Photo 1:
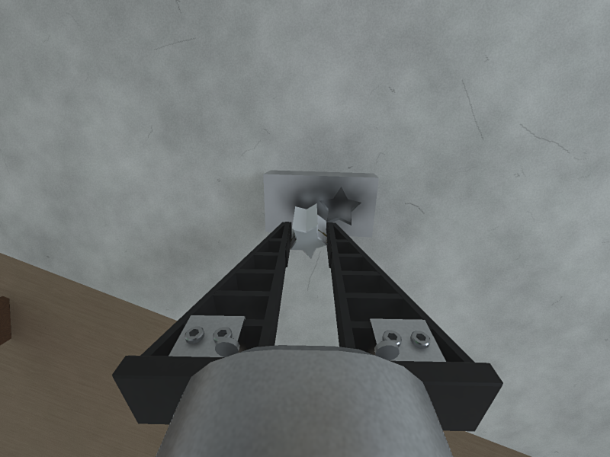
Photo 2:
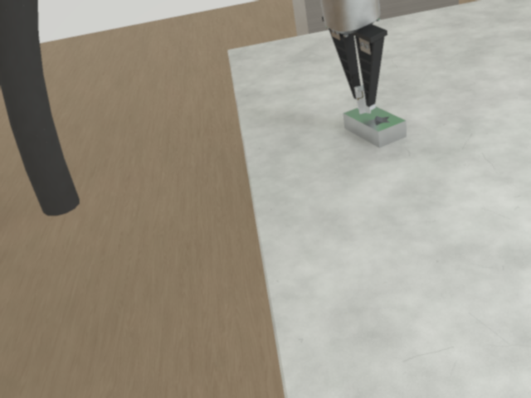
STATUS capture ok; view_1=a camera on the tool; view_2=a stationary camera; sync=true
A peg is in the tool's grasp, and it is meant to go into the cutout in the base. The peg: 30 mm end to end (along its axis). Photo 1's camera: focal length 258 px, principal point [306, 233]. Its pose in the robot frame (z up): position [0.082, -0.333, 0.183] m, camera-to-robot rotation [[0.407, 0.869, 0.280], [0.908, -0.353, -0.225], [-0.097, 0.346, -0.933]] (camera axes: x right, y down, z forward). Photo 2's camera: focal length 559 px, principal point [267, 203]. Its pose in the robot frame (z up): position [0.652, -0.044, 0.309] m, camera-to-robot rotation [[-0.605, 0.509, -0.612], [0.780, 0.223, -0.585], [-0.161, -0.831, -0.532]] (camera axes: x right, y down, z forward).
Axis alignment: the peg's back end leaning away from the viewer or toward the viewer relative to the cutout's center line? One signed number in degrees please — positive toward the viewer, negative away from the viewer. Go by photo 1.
-7.1

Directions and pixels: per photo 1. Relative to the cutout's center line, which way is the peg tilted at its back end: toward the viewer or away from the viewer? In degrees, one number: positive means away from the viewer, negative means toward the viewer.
7.1

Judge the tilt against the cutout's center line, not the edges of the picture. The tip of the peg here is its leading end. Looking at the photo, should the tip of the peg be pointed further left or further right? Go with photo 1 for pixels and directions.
It should be pointed further right.

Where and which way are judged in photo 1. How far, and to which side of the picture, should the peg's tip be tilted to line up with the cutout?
5.3° to the right

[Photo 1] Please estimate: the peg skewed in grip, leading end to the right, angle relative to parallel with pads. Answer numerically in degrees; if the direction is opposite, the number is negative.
0.0

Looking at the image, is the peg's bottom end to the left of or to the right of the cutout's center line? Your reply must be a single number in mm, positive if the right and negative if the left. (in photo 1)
-19.1

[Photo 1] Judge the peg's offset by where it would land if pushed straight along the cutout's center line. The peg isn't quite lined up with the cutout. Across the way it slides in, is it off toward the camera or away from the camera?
away

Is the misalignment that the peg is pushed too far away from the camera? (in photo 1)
Yes

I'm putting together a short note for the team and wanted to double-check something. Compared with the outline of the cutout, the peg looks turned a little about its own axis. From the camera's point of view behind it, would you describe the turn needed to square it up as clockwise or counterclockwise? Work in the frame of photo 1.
Counterclockwise

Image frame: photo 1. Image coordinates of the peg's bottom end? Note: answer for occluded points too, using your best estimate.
[308, 217]

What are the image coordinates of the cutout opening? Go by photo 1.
[339, 208]

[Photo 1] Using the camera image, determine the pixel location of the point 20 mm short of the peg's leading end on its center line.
[307, 232]

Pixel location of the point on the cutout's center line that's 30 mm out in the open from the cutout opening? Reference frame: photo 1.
[341, 222]

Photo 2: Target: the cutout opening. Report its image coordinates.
[380, 120]

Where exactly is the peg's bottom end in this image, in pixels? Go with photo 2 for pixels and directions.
[366, 110]

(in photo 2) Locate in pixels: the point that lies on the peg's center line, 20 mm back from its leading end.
[364, 95]

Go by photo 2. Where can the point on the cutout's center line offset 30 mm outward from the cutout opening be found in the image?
[378, 96]

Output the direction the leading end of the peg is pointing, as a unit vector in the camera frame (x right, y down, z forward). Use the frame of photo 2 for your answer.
[0.24, 0.74, 0.63]

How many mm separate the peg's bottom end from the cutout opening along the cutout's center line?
8.7 mm

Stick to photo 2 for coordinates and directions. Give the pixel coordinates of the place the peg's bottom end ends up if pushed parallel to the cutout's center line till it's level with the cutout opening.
[366, 116]

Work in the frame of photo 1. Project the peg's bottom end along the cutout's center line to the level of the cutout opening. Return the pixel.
[309, 214]
